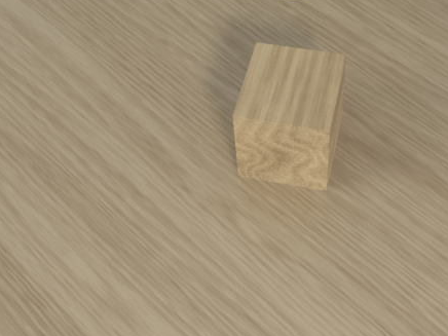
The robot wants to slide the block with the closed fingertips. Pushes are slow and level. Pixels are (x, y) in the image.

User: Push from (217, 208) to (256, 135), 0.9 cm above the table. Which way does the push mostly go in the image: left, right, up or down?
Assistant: up

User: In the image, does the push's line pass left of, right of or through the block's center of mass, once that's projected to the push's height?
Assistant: Left of it

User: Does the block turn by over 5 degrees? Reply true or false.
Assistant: true
